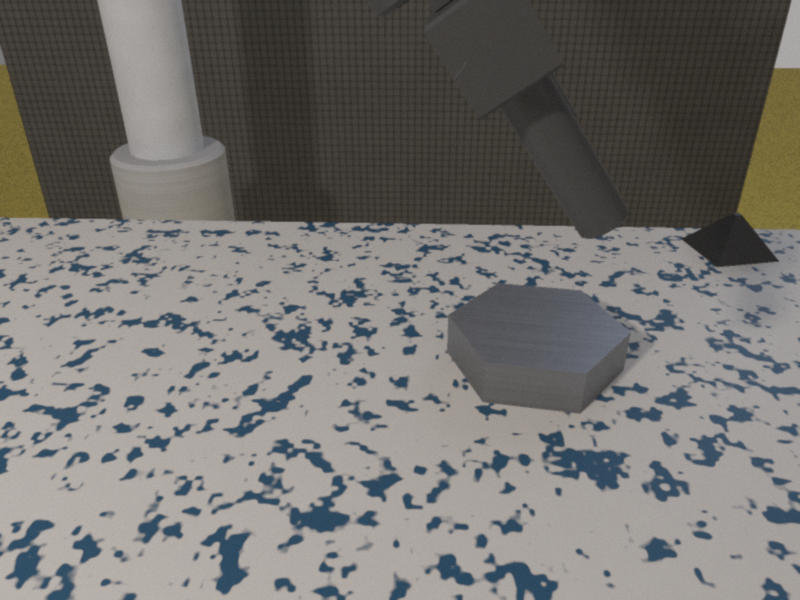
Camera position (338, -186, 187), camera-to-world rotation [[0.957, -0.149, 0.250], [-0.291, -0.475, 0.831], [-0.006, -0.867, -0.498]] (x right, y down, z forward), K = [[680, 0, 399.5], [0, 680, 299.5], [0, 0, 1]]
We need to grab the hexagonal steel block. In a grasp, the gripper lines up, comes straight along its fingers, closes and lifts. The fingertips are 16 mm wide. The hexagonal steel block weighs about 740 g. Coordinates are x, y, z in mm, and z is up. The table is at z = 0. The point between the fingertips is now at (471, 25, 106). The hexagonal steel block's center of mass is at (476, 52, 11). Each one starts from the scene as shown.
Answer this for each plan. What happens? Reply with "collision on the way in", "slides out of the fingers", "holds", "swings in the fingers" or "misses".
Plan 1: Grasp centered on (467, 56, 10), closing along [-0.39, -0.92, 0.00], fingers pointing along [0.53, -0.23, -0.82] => holds
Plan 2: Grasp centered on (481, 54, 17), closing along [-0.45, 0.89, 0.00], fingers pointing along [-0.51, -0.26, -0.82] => holds
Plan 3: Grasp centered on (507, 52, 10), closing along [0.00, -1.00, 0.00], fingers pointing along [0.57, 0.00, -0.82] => slides out of the fingers
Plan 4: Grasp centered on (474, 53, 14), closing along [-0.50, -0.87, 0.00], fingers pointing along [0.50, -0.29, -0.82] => holds
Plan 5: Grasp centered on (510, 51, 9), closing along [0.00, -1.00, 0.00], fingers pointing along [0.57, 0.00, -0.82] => slides out of the fingers
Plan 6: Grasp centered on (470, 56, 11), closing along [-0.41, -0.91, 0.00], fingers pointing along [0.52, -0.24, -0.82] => holds
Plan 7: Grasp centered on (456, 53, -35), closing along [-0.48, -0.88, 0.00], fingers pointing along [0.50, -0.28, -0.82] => collision on the way in
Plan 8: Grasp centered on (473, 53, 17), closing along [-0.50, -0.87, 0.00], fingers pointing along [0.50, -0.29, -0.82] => holds
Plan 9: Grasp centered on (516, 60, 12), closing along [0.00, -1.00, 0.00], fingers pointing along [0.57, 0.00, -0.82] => slides out of the fingers
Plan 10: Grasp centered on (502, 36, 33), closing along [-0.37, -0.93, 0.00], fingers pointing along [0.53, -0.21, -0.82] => misses
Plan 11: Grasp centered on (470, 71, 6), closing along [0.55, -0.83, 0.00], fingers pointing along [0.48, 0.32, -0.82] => collision on the way in
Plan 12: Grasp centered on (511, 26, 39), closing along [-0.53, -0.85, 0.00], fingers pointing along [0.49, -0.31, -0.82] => misses
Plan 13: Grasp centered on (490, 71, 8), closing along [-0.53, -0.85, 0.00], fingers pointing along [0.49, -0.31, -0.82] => collision on the way in
